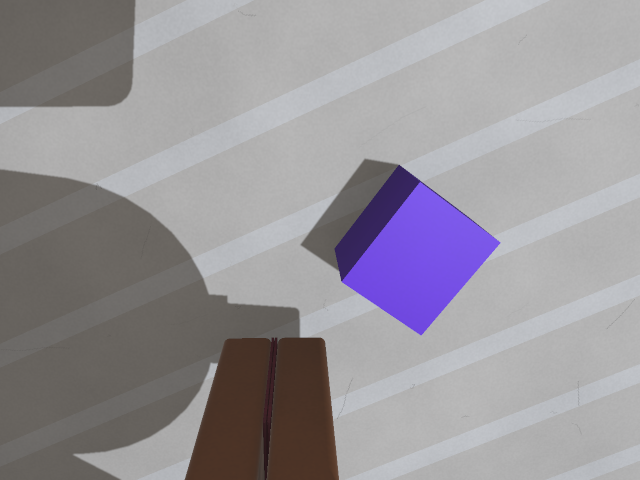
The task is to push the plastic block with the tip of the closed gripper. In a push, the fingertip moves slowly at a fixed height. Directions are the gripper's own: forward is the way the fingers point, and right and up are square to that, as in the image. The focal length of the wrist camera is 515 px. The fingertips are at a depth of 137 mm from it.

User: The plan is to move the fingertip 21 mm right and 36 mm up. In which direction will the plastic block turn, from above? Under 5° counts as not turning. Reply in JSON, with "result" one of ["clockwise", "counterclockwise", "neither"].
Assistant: {"result": "clockwise"}
